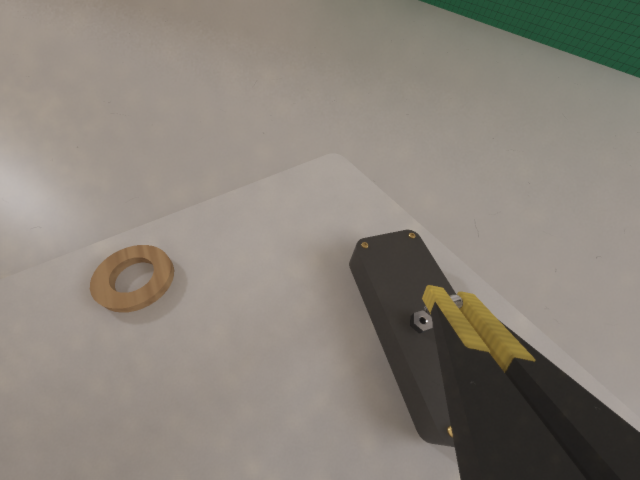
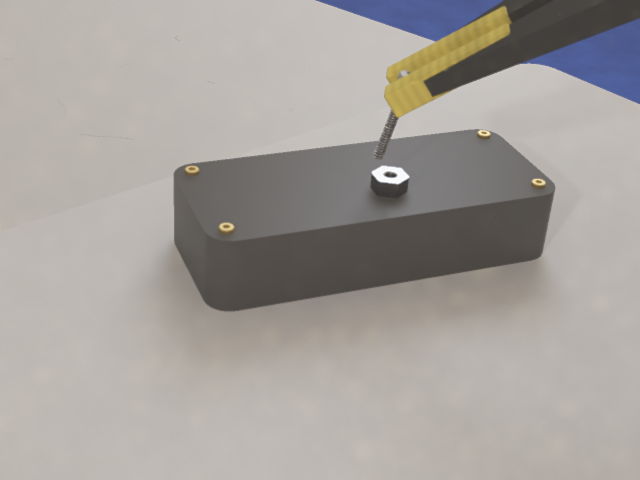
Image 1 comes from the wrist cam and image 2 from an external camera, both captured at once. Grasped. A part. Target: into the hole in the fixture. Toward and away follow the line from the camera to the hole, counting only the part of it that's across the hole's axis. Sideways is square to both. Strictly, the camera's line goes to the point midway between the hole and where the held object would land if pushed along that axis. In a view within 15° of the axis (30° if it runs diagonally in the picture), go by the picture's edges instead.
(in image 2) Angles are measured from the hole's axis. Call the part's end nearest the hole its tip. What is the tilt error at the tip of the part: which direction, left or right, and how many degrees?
Left, 14°
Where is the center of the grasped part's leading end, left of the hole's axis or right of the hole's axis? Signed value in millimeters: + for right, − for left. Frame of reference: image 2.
-4.0
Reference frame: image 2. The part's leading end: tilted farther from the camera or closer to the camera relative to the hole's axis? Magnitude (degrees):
0°
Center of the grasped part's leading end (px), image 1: (427, 309)
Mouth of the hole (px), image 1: (423, 320)
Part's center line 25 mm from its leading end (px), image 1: (455, 301)
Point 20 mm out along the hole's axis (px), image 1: (443, 305)
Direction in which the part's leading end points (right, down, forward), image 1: [-0.05, 0.36, 0.93]
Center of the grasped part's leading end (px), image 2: (377, 157)
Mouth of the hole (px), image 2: (390, 174)
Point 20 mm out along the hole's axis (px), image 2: (397, 108)
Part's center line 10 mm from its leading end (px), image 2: (389, 126)
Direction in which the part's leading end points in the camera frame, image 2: [-0.30, 0.80, 0.52]
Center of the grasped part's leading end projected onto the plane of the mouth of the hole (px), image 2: (376, 173)
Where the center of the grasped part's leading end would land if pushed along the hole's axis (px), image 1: (422, 312)
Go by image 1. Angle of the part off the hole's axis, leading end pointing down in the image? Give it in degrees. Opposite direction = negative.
-10
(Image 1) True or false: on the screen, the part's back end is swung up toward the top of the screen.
False
